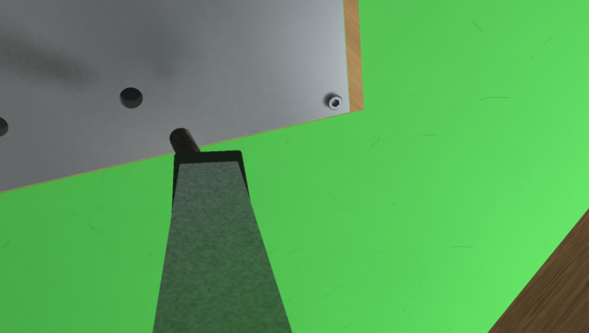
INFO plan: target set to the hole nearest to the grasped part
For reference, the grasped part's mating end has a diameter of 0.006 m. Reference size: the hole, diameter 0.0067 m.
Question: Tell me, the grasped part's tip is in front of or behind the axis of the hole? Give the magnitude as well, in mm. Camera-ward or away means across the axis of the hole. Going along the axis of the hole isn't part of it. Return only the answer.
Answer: 3.8 mm behind
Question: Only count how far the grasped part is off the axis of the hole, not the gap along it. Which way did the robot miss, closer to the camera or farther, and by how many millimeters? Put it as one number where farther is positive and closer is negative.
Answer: +3.8 mm
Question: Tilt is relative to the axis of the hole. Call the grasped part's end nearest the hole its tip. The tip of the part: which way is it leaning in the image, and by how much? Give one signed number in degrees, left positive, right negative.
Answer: 7°
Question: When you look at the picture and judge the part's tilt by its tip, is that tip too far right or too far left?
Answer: The tip is too far left.
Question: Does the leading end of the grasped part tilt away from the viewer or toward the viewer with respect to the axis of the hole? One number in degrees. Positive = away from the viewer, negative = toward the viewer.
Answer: 0
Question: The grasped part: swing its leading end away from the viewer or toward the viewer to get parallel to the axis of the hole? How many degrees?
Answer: 0°
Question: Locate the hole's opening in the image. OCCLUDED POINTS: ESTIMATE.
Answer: (131, 98)
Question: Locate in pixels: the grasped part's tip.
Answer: (179, 137)
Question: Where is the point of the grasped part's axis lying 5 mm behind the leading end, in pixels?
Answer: (184, 145)
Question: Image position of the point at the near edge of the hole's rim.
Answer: (129, 87)
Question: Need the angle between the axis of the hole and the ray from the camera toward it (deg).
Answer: 22
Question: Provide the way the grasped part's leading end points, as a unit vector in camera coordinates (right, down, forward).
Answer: [-0.39, -0.46, 0.79]
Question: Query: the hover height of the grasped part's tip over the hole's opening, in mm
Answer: 22.6
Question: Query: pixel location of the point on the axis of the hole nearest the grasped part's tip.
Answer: (133, 130)
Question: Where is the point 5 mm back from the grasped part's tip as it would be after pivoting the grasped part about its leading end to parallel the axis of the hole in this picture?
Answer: (181, 145)
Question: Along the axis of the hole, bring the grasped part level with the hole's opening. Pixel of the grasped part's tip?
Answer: (172, 104)
